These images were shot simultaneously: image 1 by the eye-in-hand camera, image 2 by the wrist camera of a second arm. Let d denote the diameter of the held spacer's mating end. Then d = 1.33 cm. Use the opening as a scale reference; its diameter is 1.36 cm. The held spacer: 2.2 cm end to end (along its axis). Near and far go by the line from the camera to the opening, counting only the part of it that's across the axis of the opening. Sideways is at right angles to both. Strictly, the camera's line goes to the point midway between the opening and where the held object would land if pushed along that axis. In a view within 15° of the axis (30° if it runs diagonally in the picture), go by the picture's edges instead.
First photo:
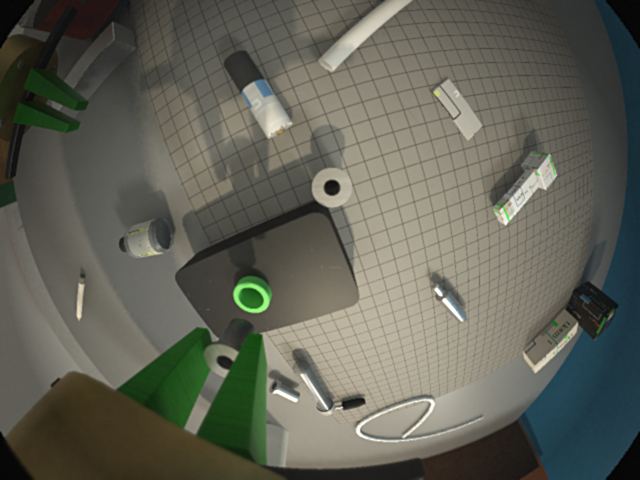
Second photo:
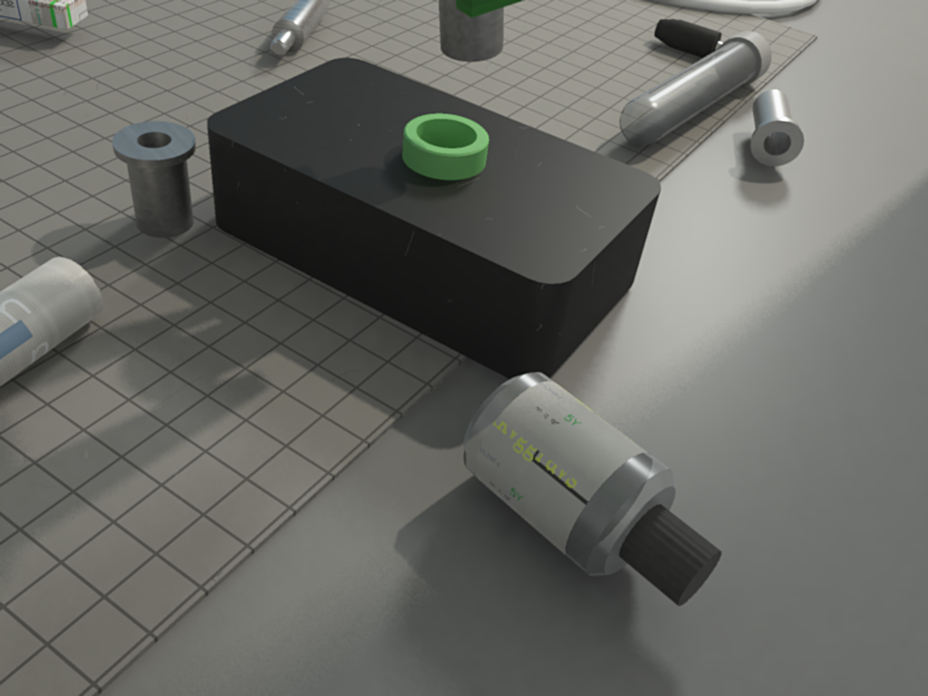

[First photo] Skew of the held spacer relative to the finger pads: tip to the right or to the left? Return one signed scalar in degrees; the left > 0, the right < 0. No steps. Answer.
0.0

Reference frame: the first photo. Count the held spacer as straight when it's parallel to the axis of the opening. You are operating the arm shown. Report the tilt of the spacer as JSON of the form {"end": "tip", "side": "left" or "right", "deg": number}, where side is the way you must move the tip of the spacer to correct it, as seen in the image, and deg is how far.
{"end": "tip", "side": "left", "deg": 3.4}

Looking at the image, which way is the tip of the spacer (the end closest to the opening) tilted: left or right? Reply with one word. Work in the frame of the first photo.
right

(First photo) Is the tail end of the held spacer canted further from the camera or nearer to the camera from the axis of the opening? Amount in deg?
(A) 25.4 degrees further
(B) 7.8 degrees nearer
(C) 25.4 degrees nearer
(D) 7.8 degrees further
B

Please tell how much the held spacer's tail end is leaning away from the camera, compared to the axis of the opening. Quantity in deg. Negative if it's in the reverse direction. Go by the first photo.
-7.8

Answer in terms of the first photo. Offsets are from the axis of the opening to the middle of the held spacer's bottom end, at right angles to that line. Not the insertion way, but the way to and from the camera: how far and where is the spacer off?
3.7 mm too far from the camera

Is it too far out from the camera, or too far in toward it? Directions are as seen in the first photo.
Too far out from the camera, 3.7 mm.

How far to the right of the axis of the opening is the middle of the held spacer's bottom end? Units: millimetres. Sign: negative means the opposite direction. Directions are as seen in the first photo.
2.0

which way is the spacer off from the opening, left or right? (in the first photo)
right

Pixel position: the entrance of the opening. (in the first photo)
(250, 298)

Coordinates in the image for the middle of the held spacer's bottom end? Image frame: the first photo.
(241, 330)

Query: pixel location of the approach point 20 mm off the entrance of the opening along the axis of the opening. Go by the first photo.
(239, 324)

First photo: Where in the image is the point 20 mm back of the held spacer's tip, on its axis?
(227, 359)

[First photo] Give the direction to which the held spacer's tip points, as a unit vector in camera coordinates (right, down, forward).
[0.00, -0.22, 0.98]

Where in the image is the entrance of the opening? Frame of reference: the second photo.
(446, 133)

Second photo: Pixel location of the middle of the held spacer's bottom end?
(471, 46)

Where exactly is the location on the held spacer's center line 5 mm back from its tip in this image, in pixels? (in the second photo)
(471, 23)

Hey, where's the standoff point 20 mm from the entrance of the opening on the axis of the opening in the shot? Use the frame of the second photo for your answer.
(455, 45)

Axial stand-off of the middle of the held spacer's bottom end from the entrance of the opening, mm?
19.2 mm

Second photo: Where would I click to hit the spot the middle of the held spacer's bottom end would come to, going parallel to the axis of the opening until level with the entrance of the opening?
(462, 129)

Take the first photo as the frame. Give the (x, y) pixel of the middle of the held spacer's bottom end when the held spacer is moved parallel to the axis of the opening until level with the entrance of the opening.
(252, 305)
